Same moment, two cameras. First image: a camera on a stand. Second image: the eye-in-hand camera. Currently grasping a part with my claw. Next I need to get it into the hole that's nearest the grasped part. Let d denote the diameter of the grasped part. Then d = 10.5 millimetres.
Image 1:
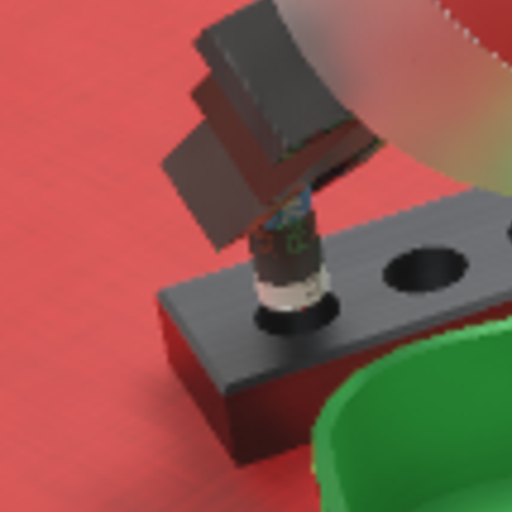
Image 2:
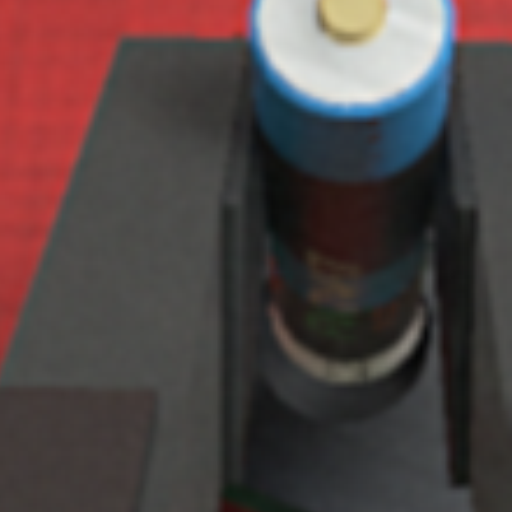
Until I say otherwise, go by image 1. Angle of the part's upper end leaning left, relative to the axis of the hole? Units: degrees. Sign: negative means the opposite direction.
+1
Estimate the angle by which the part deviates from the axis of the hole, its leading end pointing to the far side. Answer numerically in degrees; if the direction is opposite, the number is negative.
+2
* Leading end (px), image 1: [294, 291]
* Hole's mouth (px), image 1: [297, 311]
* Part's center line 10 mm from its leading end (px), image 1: [282, 235]
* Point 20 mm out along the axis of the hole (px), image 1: [276, 197]
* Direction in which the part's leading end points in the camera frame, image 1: [0.13, 0.85, 0.51]
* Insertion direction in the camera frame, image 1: [0.12, 0.87, 0.48]
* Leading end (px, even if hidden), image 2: [347, 306]
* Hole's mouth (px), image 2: [342, 327]
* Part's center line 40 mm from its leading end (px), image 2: [351, 51]
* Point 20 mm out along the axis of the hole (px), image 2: [353, 217]
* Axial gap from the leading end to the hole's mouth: 3 mm
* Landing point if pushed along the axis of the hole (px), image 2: [345, 323]
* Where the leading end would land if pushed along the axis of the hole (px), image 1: [297, 310]
